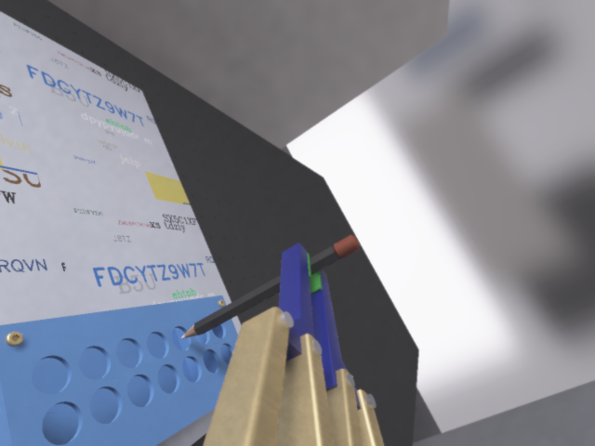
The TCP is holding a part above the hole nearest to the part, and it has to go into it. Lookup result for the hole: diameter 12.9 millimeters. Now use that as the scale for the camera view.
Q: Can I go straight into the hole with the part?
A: Yes. It's lined up and straight, so guide it straight in.
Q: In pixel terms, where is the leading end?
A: x=181, y=338
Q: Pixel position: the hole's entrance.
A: x=181, y=338
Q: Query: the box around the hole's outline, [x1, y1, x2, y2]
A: [171, 326, 191, 350]
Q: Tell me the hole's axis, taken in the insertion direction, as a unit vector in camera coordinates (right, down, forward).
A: [-0.82, 0.49, 0.28]
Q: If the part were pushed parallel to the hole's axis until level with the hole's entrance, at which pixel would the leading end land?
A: x=181, y=338
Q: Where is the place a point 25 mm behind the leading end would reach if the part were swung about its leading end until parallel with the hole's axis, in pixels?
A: x=219, y=317
